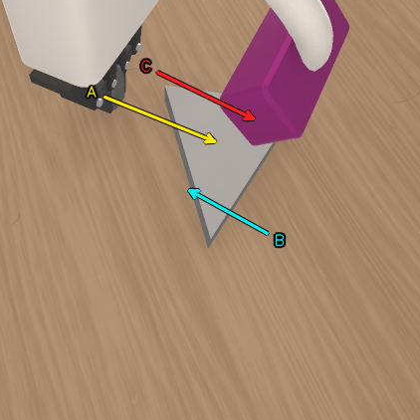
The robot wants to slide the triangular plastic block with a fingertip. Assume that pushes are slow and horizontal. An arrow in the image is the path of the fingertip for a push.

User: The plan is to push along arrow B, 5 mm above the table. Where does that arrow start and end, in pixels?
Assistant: From (267, 233) to (189, 190)

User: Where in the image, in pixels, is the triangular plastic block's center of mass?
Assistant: (223, 144)

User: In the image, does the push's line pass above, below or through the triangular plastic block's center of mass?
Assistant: Below it

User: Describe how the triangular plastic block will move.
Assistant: It slides, and turns clockwise by about 35° (seen from above).
